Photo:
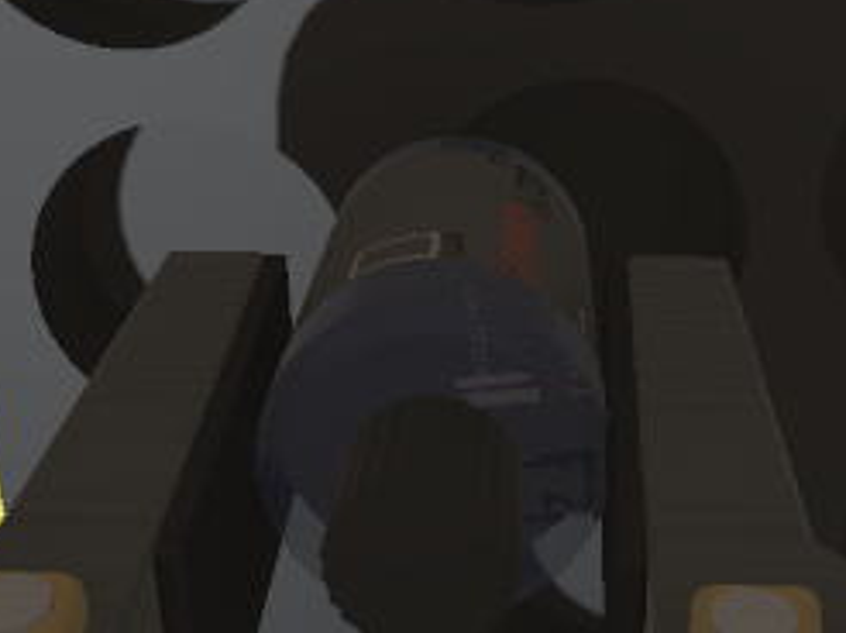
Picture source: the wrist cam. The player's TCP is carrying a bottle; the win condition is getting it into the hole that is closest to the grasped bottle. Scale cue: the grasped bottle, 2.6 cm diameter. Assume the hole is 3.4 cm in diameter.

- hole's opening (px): (583, 237)
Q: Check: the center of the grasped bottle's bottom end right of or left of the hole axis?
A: left
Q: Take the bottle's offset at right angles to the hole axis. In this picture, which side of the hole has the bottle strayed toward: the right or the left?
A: It has strayed toward the left.
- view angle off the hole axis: 20 deg
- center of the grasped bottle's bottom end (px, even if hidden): (459, 253)
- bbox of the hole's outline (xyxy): [420, 78, 747, 387]
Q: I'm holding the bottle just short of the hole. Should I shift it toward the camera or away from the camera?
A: I should shift it toward the camera.
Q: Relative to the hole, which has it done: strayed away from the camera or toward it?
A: away
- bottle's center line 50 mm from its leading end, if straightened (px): (410, 498)
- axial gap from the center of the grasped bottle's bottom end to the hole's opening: 2.3 mm
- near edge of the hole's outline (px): (599, 79)
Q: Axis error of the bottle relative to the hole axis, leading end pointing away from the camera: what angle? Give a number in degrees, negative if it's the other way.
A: +1
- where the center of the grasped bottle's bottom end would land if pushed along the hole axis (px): (460, 246)
